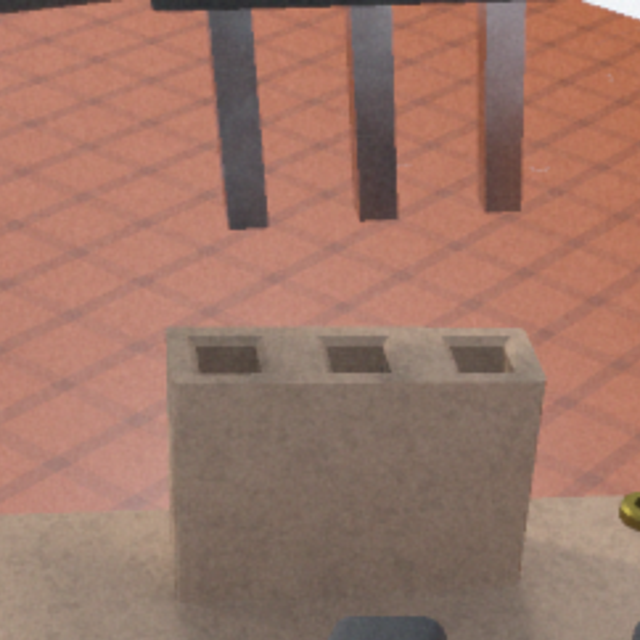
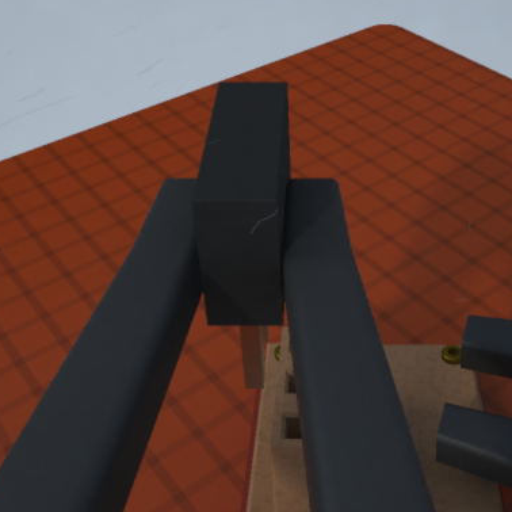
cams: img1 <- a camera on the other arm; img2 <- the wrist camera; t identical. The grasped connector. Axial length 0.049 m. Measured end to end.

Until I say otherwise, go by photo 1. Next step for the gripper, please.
Tilt the grasped connector's tail end 5.2° right, pivoting on its tip. Shift the grasped connector 1 mm left and 9 mm to the near side. Then guide it straight in.
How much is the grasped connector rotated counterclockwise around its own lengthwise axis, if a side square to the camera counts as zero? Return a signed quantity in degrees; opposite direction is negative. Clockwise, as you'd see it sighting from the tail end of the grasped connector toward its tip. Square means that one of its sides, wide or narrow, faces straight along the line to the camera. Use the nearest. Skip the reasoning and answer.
9.3
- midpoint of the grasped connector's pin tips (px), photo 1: (375, 211)
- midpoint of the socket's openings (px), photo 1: (359, 354)
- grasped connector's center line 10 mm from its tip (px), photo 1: (371, 111)
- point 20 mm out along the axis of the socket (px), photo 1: (370, 155)
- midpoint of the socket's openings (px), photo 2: (301, 381)
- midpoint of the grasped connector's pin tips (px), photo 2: (259, 335)
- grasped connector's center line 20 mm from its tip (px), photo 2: (254, 263)
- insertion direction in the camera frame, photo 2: [0.00, 0.86, 0.51]
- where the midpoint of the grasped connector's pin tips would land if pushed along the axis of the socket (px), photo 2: (261, 372)
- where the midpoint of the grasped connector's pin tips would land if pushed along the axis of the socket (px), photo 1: (369, 310)
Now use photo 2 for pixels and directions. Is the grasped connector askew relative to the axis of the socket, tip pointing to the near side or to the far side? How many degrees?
5.3° to the far side
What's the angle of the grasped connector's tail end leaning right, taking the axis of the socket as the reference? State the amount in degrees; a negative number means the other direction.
-0.4
